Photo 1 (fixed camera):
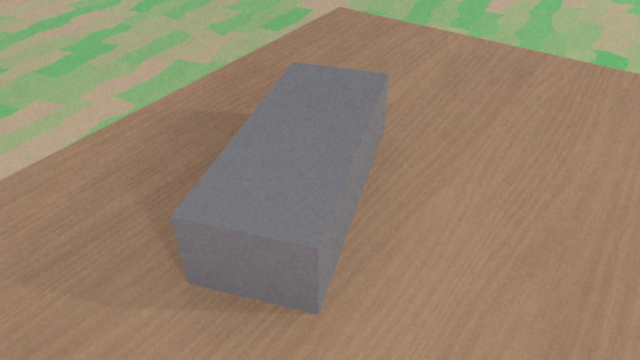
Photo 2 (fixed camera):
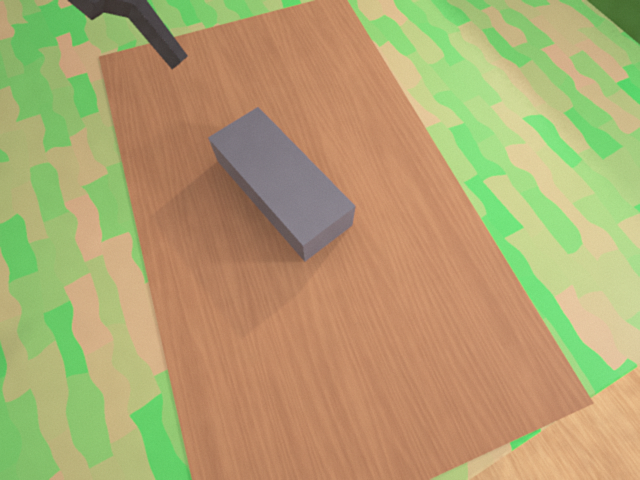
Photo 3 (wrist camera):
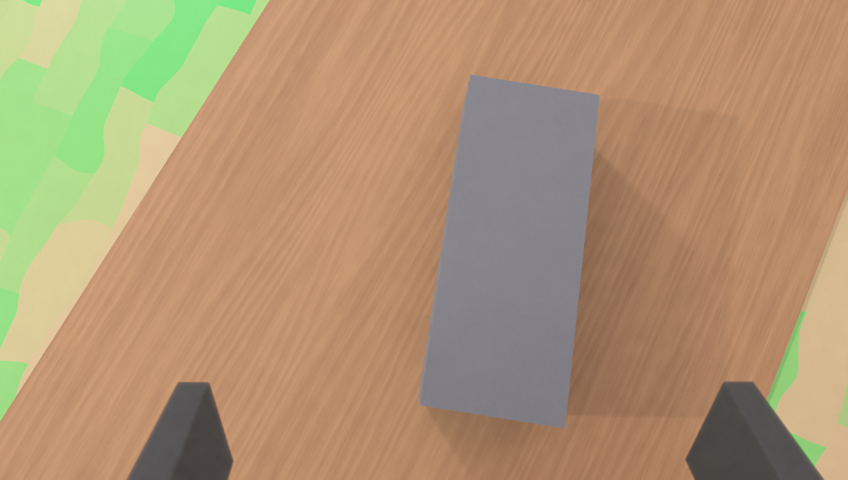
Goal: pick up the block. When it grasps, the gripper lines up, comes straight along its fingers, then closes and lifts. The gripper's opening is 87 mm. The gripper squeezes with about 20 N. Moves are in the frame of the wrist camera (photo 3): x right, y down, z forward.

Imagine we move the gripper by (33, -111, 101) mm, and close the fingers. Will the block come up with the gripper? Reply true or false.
false

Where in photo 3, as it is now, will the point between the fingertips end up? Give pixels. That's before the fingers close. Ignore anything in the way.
(534, 26)
